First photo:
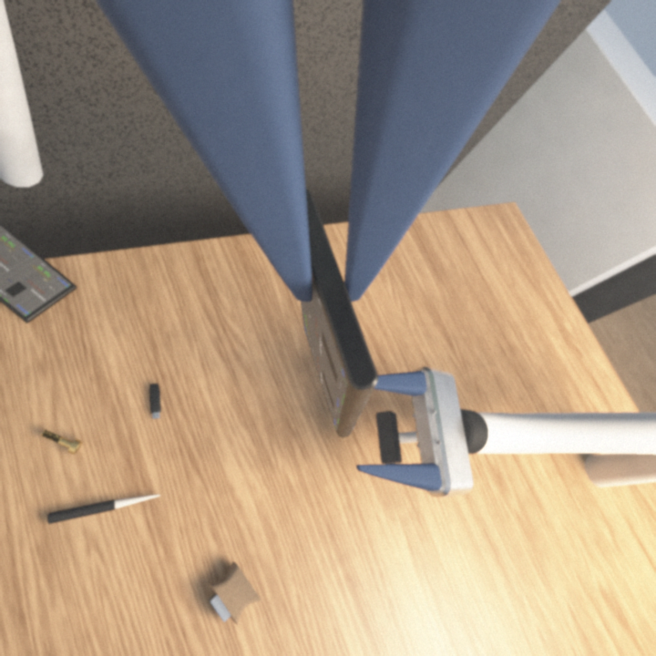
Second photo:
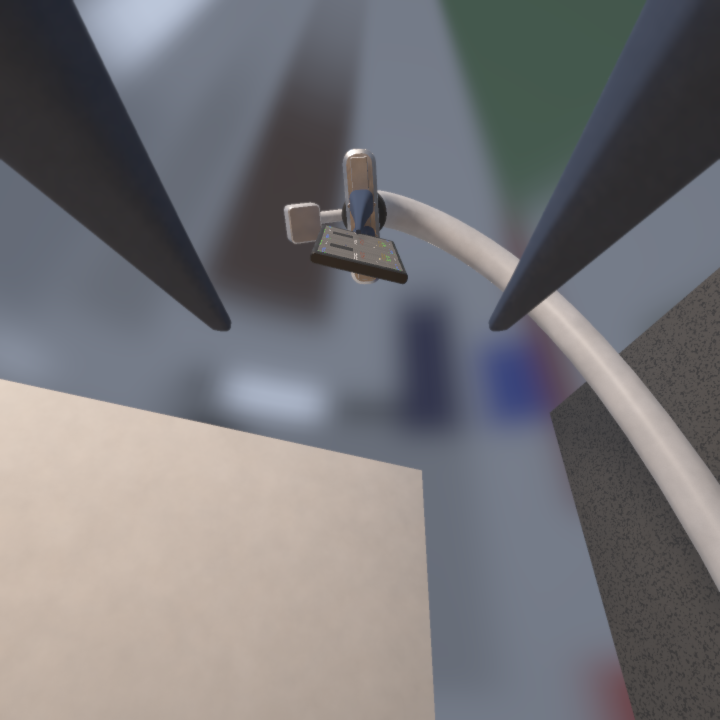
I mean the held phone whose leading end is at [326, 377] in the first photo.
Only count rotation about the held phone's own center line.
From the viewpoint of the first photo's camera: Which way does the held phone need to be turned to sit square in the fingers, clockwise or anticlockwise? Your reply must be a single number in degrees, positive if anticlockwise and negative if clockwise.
-17.6
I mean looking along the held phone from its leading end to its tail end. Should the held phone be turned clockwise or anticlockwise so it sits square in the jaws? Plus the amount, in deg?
17.6° anticlockwise
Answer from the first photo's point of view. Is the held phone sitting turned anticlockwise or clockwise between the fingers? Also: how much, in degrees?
17.6° anticlockwise
